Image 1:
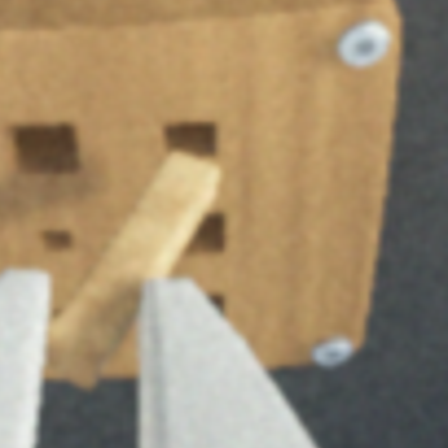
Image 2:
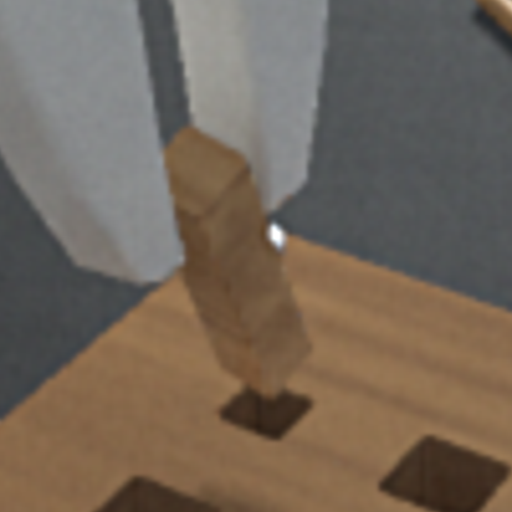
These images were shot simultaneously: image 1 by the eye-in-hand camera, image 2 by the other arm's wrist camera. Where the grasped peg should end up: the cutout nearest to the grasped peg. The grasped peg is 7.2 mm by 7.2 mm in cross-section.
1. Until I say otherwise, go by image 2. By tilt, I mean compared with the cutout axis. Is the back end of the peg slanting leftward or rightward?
It slants leftward.
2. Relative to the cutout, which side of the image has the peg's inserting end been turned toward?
Right
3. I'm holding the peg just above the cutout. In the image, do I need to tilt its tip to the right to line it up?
No
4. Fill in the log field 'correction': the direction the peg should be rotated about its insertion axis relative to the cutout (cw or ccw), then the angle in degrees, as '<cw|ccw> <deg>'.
ccw 8
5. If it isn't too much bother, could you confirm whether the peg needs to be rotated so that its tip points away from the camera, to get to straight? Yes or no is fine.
No
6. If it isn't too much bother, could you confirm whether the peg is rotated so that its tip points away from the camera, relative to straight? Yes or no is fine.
Yes
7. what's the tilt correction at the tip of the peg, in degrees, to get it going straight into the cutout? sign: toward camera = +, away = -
+25°
